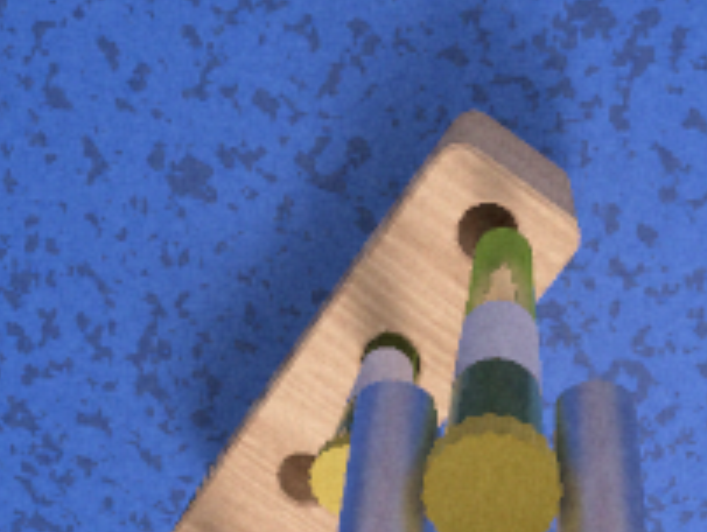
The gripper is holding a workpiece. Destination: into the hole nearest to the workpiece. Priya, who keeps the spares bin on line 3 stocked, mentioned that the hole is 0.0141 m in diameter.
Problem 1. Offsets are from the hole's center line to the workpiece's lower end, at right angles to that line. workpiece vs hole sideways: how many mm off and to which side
4.1 mm, right

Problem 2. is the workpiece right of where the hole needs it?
yes

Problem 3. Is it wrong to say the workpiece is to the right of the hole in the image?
No
